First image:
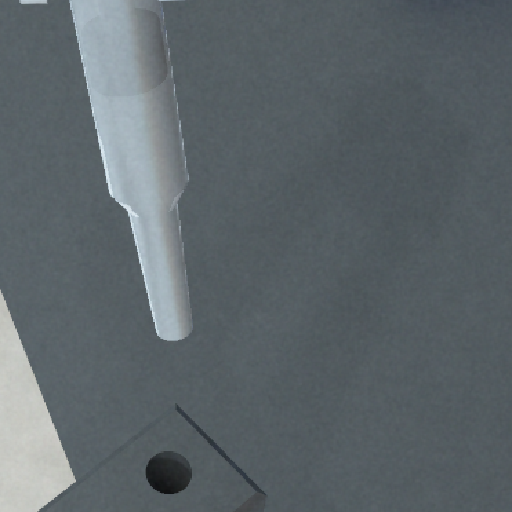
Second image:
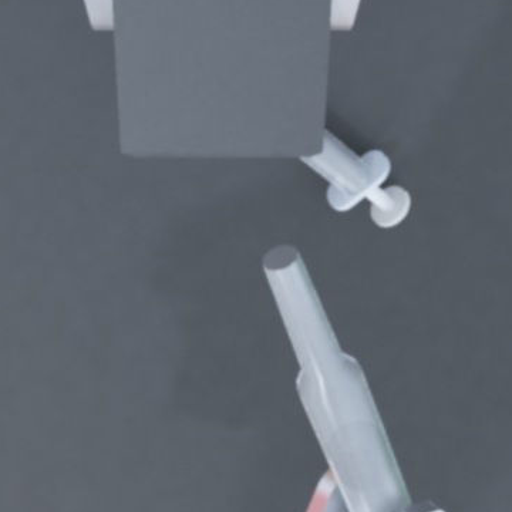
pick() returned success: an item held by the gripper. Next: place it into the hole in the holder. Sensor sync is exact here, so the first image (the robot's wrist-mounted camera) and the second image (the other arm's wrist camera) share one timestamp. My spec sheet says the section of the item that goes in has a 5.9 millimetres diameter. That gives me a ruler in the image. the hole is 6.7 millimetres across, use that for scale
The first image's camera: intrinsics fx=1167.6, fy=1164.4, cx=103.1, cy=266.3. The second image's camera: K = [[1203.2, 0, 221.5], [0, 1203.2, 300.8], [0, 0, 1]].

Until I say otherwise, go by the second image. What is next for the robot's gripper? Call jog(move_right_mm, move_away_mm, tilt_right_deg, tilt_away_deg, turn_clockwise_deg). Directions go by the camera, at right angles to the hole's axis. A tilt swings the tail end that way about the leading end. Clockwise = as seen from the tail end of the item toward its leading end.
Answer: jog(-5.5, -5.1, -19, -5, 0)
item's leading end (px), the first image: (174, 328)
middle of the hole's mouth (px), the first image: (168, 472)
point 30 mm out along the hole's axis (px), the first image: (177, 372)
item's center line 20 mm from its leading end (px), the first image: (152, 203)
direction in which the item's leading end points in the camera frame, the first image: [0.17, 0.77, 0.62]
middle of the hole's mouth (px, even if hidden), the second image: (237, 74)
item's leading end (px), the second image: (280, 257)
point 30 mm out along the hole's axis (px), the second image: (235, 293)
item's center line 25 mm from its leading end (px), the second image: (332, 388)
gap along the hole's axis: 28.1 mm
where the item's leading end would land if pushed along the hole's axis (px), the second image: (287, 55)
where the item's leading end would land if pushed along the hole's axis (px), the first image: (167, 425)
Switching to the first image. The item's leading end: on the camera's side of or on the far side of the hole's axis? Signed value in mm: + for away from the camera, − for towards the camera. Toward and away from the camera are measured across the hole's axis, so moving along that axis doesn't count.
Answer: 7.4
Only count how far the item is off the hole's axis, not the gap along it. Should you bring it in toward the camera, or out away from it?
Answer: In toward the camera
